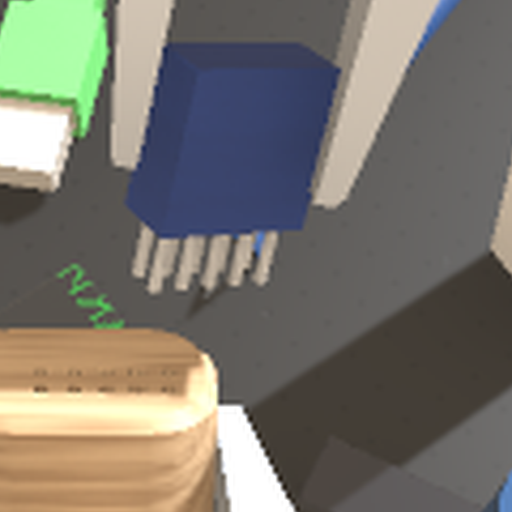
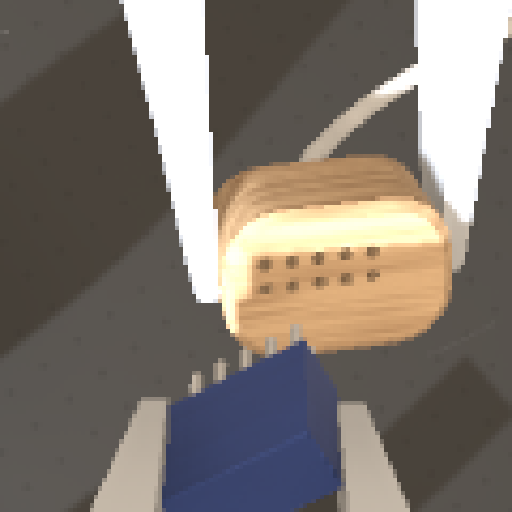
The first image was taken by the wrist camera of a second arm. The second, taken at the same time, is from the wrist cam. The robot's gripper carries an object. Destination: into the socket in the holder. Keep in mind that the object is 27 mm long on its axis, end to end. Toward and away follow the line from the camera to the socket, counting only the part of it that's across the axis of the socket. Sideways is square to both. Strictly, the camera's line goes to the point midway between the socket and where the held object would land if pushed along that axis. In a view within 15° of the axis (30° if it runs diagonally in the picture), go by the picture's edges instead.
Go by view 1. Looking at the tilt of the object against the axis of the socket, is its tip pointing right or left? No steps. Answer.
Left
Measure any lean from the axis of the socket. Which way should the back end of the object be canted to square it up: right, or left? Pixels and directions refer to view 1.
It should be canted left.
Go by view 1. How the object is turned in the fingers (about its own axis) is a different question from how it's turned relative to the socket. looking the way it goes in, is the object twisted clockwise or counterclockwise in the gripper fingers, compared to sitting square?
counterclockwise
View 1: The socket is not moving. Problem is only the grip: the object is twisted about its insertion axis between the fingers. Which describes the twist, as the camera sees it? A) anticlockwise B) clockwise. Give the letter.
A
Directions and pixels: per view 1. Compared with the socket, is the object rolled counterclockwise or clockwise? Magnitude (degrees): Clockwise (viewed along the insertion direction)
Counterclockwise, 27°
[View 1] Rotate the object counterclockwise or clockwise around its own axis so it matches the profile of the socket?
Clockwise
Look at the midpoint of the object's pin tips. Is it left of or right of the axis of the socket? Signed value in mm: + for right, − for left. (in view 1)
+10.2
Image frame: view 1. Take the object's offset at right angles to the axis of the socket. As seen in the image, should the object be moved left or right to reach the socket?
Left
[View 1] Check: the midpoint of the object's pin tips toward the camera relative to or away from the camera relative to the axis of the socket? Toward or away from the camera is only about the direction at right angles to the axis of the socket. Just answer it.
Away
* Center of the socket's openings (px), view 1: (105, 380)
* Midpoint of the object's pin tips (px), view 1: (199, 277)
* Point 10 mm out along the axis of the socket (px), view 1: (105, 299)
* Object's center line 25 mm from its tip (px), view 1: (249, 70)
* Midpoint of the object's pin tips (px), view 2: (253, 364)
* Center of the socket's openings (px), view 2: (319, 271)
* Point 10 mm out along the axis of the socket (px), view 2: (337, 308)
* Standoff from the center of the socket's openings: 9.2 mm
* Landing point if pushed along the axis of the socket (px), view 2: (240, 327)
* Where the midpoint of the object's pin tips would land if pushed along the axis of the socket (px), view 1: (197, 349)
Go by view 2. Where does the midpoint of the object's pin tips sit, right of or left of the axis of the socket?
Left
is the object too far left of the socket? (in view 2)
yes
